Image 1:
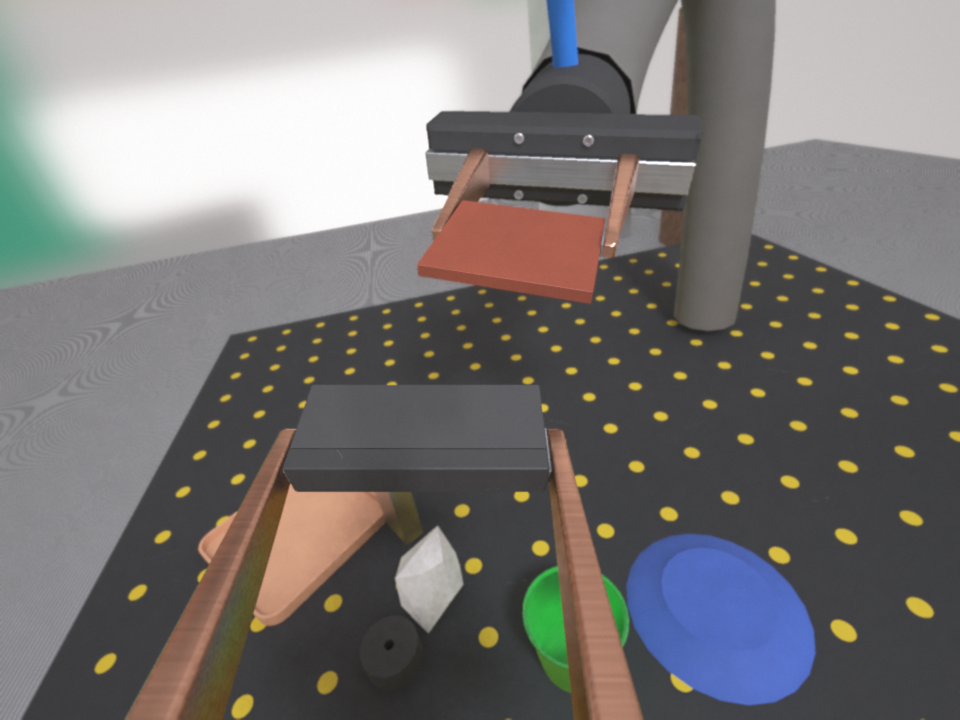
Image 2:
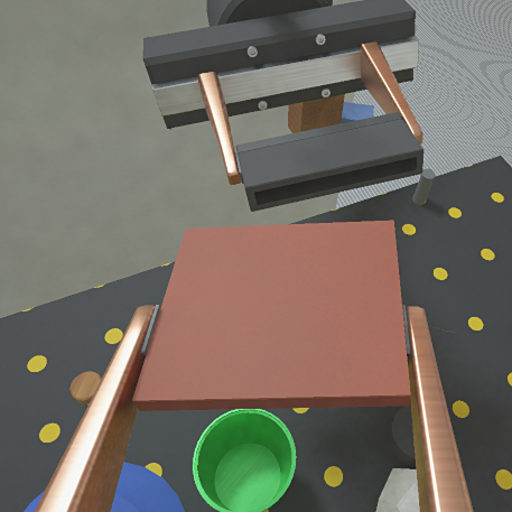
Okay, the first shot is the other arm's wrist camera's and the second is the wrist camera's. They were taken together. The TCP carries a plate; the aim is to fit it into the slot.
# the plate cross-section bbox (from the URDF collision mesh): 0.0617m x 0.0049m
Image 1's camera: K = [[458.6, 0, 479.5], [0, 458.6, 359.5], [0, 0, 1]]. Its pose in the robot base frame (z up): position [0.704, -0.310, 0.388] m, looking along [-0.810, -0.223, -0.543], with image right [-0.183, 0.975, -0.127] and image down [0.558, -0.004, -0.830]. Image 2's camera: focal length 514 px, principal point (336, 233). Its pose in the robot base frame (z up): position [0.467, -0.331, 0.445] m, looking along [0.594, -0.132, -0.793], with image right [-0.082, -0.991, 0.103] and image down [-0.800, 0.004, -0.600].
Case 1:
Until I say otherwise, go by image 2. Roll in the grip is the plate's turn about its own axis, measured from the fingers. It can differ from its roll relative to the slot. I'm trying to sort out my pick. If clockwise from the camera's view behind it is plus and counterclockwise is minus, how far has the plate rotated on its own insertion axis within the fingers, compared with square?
-3°
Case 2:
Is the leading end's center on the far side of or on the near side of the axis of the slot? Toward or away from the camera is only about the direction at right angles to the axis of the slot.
Near side
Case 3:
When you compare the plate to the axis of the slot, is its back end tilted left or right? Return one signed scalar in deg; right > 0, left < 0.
-16
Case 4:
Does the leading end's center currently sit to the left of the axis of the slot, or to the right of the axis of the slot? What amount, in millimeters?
21 mm left
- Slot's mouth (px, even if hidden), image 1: (426, 397)
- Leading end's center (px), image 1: (501, 283)
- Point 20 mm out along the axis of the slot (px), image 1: (431, 352)
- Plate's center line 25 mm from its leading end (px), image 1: (516, 248)
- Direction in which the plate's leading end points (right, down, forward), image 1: [-0.27, 0.66, -0.70]
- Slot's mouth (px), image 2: (337, 180)
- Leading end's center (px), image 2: (289, 229)
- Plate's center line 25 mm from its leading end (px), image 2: (282, 296)
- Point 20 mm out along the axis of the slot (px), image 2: (352, 214)
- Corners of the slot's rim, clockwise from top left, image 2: (254, 192), (417, 156), (416, 169), (257, 205)
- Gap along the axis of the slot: 38 mm
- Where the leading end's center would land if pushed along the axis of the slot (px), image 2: (269, 159)
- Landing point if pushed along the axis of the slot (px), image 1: (505, 361)
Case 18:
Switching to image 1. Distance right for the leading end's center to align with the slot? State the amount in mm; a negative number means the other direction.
-23
